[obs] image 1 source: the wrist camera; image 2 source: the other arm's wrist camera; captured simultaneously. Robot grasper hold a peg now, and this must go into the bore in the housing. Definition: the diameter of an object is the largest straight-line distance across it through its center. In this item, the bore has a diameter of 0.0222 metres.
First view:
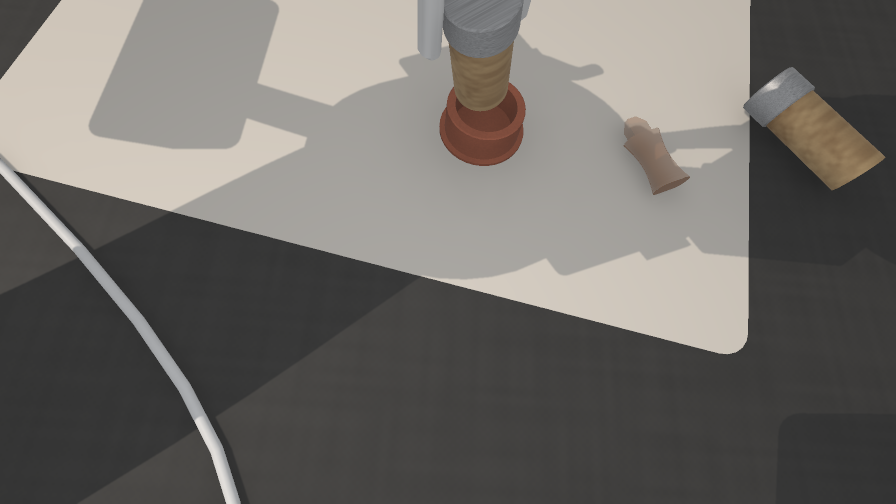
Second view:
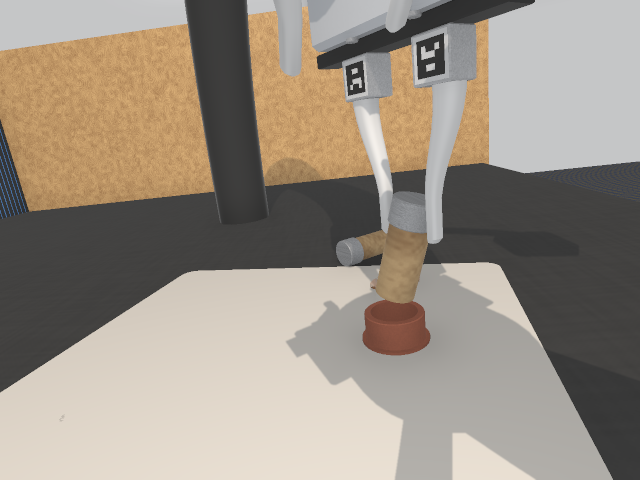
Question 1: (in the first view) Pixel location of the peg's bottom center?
[481, 85]

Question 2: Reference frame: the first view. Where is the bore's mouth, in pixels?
[486, 105]

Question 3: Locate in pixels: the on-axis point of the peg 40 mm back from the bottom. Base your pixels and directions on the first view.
[481, 6]

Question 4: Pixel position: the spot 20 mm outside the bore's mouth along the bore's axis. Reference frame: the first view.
[496, 64]

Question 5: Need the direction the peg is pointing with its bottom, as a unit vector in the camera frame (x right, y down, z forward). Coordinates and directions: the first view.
[0.07, 0.11, 0.99]

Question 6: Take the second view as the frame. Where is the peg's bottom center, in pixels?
[394, 292]

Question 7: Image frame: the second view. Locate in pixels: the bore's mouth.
[393, 310]

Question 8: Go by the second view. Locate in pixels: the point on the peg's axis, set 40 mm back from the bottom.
[413, 210]

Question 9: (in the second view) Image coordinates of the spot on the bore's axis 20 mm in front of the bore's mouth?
[391, 271]

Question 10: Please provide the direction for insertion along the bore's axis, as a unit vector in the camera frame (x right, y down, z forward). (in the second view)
[0.11, 0.96, 0.27]

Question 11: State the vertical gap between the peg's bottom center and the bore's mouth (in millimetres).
10.7 mm

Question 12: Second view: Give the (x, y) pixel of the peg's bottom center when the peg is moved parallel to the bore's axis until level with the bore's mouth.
[396, 313]

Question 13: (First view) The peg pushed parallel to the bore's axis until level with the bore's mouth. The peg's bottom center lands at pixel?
[476, 106]

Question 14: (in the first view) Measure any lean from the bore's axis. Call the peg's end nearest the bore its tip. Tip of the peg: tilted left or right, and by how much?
Right by 5°

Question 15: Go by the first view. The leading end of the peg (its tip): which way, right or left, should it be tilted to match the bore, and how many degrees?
Left, 5°

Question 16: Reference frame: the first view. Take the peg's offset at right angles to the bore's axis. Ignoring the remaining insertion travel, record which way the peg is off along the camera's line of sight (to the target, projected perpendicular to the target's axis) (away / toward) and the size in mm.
Toward, 1.1 mm

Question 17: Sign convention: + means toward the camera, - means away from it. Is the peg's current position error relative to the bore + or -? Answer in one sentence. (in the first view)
The error is +.

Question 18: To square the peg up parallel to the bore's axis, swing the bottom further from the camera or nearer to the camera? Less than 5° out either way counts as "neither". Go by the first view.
Nearer

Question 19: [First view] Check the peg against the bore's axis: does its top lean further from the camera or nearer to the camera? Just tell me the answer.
Nearer

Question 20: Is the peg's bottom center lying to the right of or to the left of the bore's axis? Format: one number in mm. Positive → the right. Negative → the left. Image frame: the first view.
-3.3

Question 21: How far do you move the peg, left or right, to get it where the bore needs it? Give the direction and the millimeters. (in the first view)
3.3 mm right

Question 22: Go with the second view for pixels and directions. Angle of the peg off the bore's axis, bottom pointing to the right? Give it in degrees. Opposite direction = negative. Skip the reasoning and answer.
-15

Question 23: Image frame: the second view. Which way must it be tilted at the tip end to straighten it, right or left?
right
